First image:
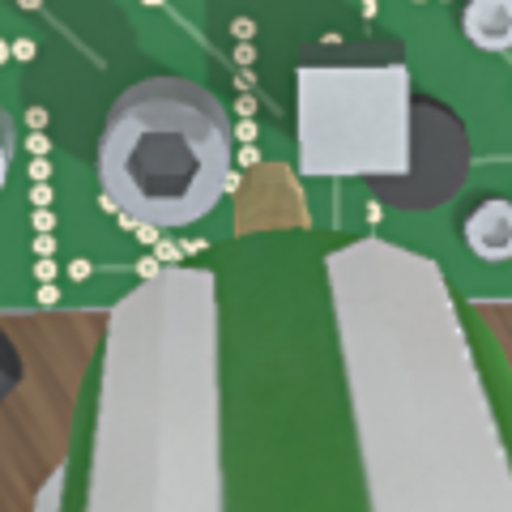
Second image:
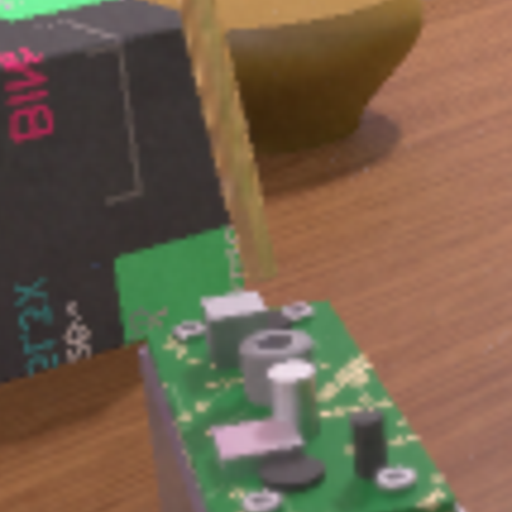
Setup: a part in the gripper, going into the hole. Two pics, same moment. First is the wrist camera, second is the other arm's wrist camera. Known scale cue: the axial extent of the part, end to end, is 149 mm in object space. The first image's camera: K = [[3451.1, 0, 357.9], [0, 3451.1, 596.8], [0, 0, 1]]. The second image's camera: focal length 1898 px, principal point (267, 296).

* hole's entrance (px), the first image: (162, 165)
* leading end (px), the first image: (268, 190)
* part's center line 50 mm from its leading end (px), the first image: (286, 351)
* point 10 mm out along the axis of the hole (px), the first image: (154, 206)
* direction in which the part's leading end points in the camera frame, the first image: [-0.05, -0.29, 0.96]
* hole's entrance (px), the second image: (275, 342)
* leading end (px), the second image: (261, 277)
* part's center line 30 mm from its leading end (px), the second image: (209, 53)
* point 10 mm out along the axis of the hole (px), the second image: (267, 267)
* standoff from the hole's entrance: 6 mm
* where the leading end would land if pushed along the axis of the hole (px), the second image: (266, 321)
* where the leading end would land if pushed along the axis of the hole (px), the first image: (270, 166)

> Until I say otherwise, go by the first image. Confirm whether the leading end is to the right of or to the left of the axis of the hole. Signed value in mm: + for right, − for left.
+7

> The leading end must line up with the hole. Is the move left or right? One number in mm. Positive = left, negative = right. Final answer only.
+7

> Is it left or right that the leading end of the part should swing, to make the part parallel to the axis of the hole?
right

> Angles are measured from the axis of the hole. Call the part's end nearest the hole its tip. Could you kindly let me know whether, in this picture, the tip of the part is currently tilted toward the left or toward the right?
The tip is tilted toward the left.

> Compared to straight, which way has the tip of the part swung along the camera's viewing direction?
Away from the camera

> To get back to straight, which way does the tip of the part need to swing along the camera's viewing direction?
Toward the camera
